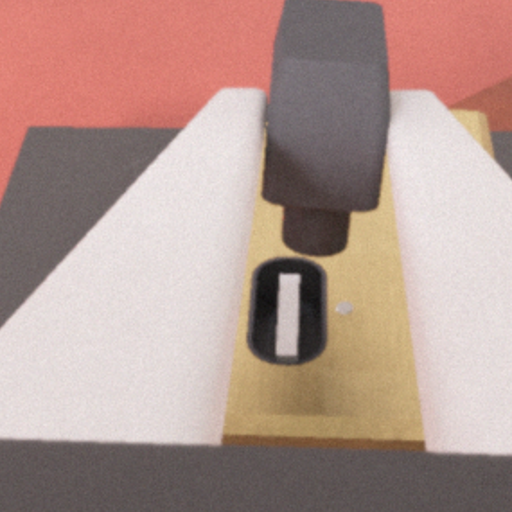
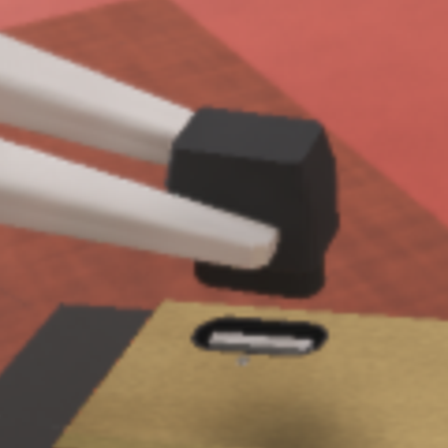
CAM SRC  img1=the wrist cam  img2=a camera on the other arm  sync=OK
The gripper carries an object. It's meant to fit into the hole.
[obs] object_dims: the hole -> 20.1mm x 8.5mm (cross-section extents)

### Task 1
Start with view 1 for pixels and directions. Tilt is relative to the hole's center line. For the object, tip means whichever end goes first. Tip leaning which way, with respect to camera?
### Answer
Toward the camera.

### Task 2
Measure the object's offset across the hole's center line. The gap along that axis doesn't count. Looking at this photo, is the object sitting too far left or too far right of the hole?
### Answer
It's sitting too far right.

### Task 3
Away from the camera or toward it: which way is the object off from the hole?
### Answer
away

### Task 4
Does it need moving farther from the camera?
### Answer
No.

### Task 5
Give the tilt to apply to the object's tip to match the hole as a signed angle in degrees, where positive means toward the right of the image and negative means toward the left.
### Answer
+5°

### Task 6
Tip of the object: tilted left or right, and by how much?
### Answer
Left by 5°
